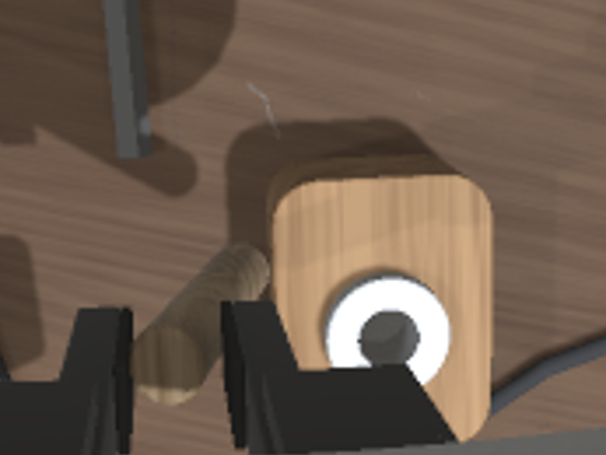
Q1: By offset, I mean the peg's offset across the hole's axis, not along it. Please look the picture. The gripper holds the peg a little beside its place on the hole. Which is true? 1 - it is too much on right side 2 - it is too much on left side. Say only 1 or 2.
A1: 2

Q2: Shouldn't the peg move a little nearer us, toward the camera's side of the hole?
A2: No

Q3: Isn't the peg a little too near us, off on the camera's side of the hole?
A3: Yes

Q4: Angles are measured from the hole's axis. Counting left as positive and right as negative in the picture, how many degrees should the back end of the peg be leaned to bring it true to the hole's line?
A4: -10°

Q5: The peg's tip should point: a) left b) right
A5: a

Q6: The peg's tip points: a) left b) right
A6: b

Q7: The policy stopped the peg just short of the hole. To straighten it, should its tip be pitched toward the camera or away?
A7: Its tip should be pitched toward the camera.
